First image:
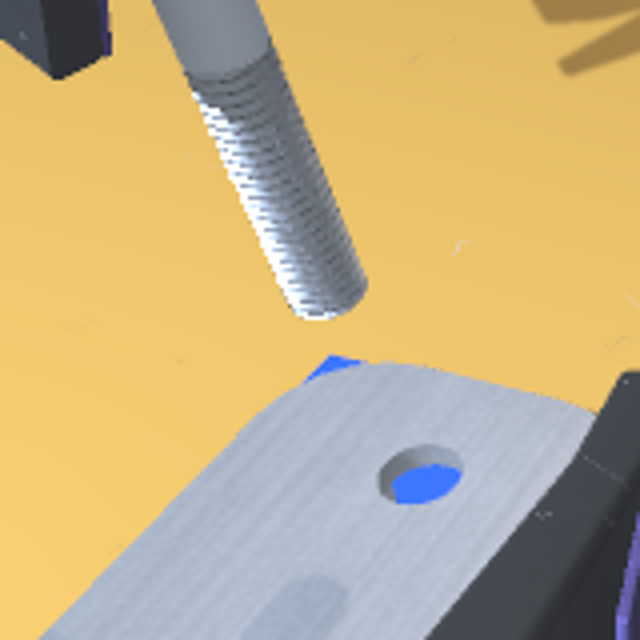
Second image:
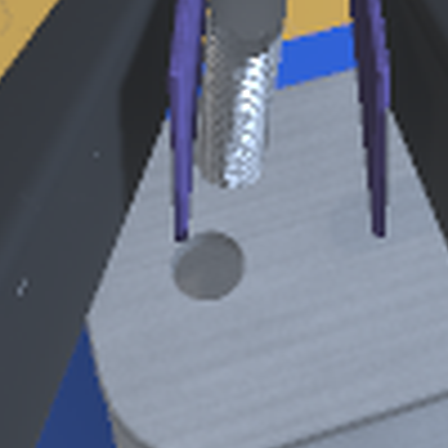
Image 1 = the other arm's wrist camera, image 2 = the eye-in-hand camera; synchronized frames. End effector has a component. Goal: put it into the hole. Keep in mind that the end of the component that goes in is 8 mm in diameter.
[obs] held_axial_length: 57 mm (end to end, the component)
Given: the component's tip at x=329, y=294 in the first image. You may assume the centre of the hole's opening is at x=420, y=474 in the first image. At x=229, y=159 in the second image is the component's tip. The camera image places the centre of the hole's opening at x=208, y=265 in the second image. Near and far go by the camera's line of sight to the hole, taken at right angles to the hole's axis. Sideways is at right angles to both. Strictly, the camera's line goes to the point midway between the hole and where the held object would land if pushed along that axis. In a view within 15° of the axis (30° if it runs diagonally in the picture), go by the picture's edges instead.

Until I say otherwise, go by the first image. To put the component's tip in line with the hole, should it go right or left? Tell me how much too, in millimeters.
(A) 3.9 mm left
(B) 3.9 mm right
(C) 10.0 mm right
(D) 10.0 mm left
B

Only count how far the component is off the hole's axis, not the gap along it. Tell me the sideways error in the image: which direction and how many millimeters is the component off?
Left, 3.9 mm

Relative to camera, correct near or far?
Far

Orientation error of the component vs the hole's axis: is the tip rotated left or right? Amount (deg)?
Right, 5°

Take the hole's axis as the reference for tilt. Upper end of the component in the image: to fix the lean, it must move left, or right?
right
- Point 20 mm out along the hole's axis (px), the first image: x=382, y=336
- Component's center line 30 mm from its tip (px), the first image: x=221, y=39
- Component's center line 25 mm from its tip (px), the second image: x=244, y=28
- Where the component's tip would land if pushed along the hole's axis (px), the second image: x=238, y=272
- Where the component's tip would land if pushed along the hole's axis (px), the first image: x=387, y=490

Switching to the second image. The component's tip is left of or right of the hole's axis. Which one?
Right

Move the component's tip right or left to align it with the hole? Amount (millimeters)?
Left, 3.7 mm
